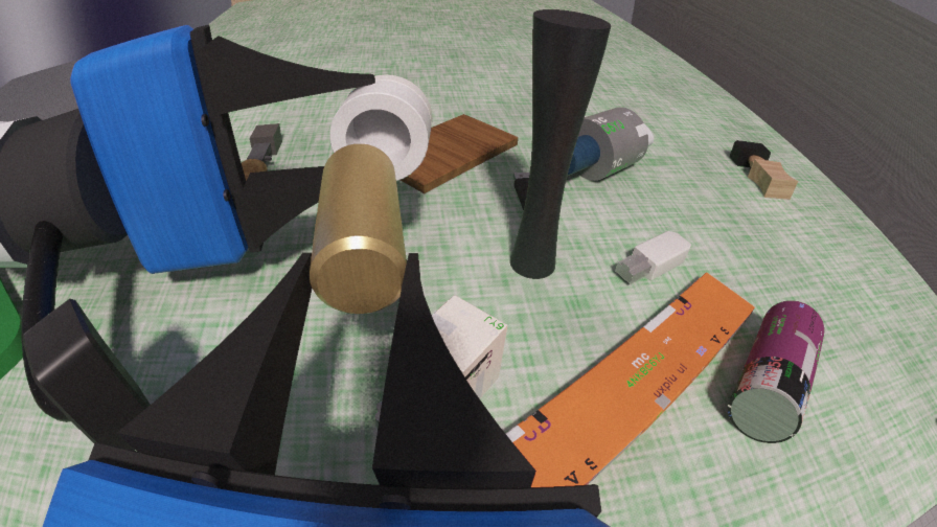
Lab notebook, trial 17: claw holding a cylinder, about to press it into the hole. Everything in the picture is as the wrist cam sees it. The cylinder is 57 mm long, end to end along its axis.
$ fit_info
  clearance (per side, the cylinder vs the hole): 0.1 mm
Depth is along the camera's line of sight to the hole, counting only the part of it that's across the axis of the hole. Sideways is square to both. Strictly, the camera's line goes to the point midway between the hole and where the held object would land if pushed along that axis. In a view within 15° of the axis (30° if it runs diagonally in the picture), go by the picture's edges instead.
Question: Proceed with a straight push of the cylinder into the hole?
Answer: Not yet. Swing the cylinder's back end 10° left and 5° away from the camera, pivoting on its leading end. Move the cylinder 1.5 mm right and 4.0 mm towards the camera. Then slide it straight in.
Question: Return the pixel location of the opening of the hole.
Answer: (377, 140)
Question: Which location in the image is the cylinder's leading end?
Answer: (359, 174)
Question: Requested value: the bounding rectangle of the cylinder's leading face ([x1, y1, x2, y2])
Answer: [329, 146, 389, 200]
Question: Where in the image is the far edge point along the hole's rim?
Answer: (366, 166)
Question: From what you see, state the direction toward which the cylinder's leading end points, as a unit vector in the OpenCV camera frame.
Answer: [-0.18, -0.61, 0.77]
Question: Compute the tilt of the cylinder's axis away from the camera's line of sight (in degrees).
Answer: 27
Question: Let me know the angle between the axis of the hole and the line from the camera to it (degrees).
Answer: 26
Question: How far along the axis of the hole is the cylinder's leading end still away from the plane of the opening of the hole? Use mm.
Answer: 21.8 mm
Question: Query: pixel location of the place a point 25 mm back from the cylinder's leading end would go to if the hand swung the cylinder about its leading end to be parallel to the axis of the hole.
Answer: (342, 213)
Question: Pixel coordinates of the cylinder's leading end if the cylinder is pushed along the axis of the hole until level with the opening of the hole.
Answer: (370, 147)
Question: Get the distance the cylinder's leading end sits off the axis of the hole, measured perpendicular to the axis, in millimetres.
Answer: 4.3
